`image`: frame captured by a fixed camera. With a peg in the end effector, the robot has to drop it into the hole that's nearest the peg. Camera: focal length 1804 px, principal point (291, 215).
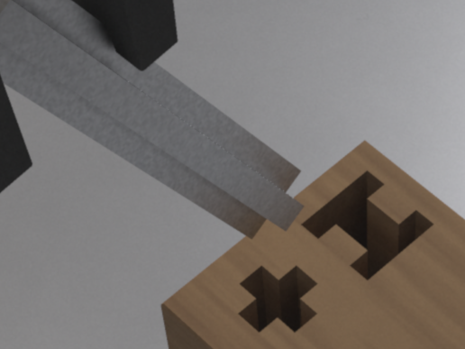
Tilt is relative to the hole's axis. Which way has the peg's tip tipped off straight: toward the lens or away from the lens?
Away from the lens, by 14°.
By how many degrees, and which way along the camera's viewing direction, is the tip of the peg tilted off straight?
14° away from the camera
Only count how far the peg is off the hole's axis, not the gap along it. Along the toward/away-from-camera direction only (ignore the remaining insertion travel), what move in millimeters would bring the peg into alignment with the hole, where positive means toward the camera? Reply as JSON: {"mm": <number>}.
{"mm": 3.2}
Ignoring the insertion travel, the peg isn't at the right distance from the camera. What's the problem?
It's too far from the camera.
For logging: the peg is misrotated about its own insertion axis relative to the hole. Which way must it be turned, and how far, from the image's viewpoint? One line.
clockwise 2 degrees
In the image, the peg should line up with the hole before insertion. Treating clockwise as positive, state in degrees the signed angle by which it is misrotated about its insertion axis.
-2°
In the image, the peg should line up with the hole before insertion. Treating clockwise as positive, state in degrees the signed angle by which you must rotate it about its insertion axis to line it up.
+2°
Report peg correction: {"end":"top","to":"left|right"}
{"end":"top","to":"right"}
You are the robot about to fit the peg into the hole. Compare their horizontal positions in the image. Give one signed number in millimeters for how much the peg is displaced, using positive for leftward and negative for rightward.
+0.8 mm
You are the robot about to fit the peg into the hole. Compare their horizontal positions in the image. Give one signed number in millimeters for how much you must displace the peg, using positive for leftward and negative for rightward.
-0.8 mm
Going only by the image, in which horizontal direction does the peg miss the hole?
Leftward
